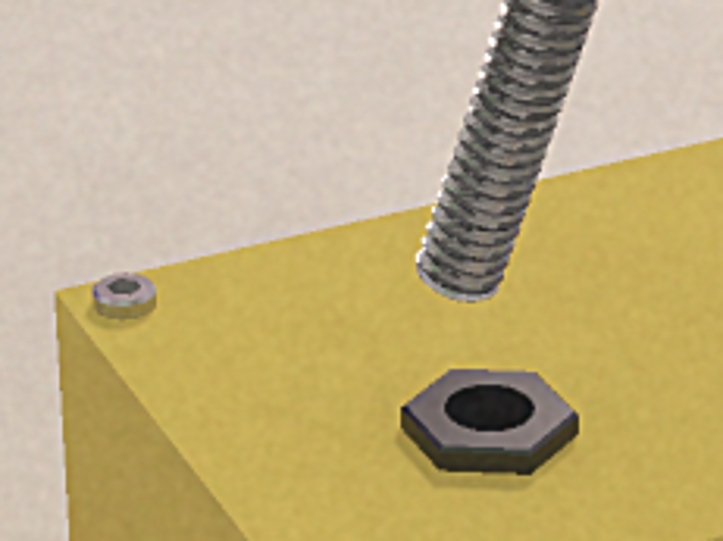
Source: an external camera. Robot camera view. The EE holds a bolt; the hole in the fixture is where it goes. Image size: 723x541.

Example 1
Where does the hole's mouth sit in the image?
(489, 407)
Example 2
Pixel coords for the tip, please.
(456, 278)
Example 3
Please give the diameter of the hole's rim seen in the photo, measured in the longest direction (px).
90 px
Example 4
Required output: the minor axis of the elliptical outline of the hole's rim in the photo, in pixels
48 px
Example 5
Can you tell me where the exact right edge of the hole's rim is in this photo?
(534, 408)
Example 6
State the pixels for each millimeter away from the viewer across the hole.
5.7
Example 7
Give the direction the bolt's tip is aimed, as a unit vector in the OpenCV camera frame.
[-0.24, 0.80, 0.56]
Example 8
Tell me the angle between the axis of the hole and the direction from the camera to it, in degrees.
58°
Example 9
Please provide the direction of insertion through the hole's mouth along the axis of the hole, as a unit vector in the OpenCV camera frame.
[0.02, 0.86, 0.51]
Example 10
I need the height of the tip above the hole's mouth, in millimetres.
17.1 mm
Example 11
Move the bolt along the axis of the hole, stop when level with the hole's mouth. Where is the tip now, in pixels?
(454, 440)
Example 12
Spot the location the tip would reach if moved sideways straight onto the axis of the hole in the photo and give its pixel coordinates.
(492, 247)
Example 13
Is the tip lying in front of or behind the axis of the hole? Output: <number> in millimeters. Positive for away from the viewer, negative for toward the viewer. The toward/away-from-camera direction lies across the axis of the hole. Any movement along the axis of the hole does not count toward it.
-5.7
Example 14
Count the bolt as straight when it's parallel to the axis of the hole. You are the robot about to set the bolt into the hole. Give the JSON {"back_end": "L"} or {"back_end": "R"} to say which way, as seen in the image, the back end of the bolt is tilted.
{"back_end": "R"}
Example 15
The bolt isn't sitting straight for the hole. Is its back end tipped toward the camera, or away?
Toward
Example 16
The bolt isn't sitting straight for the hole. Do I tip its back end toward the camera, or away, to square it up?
Away
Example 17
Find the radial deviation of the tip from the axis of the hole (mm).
6.6 mm
